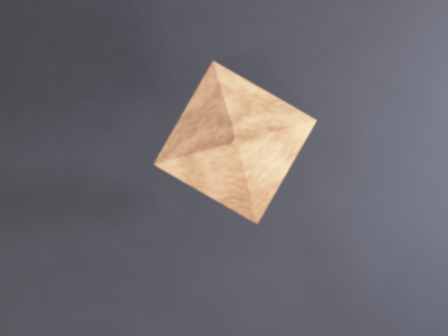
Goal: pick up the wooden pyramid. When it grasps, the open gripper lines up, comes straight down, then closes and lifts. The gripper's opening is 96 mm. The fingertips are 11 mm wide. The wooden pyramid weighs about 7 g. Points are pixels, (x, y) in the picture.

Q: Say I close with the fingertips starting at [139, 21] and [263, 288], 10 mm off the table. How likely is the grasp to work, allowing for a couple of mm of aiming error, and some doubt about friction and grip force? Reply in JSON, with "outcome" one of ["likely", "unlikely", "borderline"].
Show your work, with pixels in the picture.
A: Way in: clear.
The fingers overlap it by 5 mm from their tips.
They meet a corner or a slope.
That's too steep for friction to hold.
Answer: {"outcome": "unlikely"}
